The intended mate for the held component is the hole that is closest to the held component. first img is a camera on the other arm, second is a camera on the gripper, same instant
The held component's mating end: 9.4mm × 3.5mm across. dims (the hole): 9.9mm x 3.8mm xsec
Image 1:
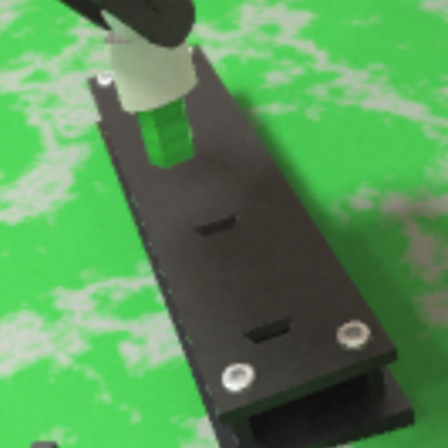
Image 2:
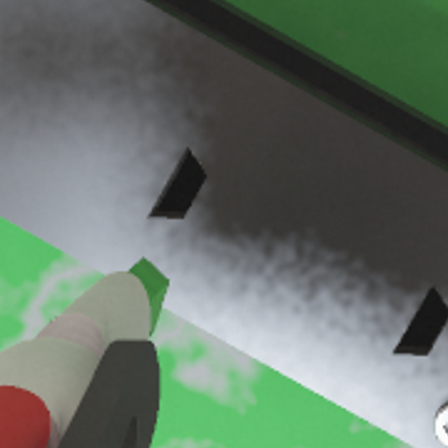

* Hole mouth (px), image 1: (217, 226)
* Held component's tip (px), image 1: (176, 158)
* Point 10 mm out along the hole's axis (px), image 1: (207, 188)
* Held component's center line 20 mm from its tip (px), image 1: (153, 67)
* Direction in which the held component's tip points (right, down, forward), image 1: [0.17, 0.80, 0.58]
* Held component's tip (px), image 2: (147, 300)
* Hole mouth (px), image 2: (181, 189)
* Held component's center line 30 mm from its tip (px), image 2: (50, 398)
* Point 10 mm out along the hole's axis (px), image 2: (157, 208)
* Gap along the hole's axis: 23 mm
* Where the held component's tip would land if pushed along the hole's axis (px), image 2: (203, 246)
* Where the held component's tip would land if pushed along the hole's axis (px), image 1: (202, 249)
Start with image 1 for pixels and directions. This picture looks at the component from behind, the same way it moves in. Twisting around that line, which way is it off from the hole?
Counterclockwise.
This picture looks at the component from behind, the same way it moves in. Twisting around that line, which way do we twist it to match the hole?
Clockwise.
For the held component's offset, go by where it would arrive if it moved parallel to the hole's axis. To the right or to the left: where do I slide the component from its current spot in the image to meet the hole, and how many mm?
To the right, 4 mm
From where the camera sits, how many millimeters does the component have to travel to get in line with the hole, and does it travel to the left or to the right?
4 mm, to the right
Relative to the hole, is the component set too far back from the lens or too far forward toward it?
Too far forward toward the lens, 6 mm.
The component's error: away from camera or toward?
Toward the camera.
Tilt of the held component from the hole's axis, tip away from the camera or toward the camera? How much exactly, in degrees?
Away, 0.6°
